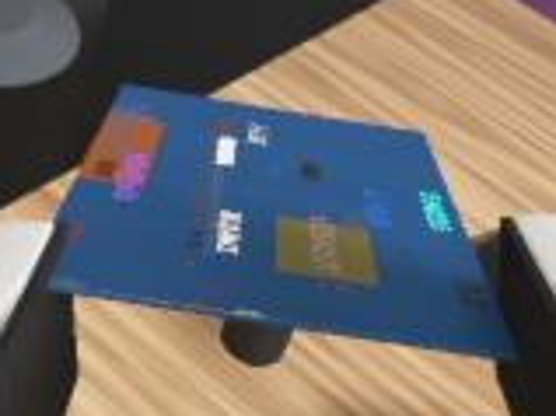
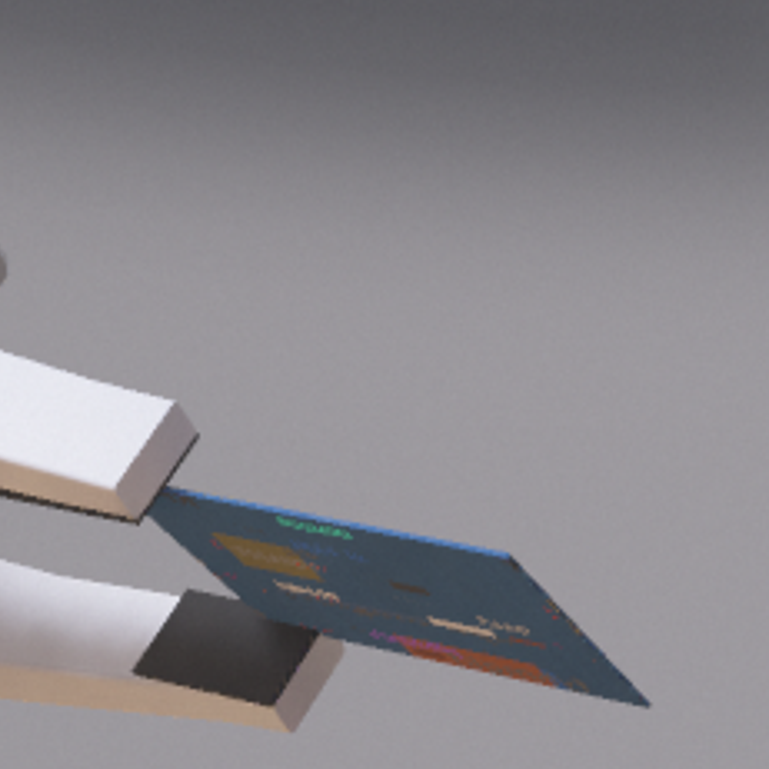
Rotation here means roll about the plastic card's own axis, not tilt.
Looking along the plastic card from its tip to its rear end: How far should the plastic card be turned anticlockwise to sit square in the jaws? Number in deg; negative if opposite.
-10.4

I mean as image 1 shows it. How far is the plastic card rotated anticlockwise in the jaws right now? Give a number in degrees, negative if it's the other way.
-10.4

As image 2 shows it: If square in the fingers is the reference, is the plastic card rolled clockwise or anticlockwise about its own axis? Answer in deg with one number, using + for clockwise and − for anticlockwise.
-10.4

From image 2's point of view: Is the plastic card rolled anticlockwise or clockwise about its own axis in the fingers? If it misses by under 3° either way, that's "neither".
Anticlockwise
